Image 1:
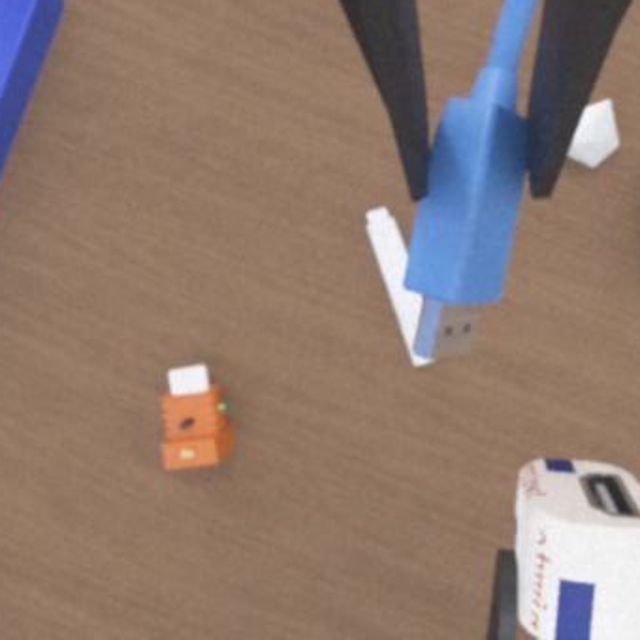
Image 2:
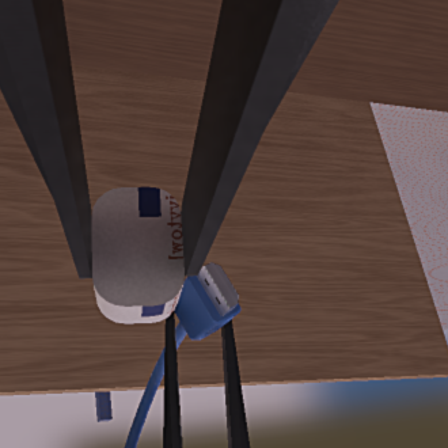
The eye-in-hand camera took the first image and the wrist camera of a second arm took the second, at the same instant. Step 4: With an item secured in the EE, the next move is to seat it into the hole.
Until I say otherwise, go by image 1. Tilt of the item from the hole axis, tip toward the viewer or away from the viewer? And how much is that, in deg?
1.1 deg toward
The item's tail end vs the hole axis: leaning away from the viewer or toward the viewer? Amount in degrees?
1.1 deg away
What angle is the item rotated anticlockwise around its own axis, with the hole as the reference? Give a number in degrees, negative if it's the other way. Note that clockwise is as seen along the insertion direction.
-27.6
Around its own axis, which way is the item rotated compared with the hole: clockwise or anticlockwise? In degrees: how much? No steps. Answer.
27.6 deg clockwise
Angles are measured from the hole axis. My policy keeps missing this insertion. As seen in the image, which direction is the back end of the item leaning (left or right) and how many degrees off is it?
Right, 6.8 degrees
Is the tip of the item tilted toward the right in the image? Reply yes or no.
no
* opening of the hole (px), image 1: [607, 493]
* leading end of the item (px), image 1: [439, 352]
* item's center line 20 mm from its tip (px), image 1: [466, 226]
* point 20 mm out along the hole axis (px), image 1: [619, 362]
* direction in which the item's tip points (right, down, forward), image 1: [-0.21, 0.98, -0.02]
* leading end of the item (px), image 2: [223, 283]
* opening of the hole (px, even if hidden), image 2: [124, 272]
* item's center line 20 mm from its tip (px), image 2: [205, 303]
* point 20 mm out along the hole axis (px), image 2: [124, 296]
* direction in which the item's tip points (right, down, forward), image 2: [0.11, -0.30, -0.95]
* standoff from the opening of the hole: 18 mm
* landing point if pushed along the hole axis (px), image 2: [236, 260]
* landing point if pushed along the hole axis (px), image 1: [428, 471]
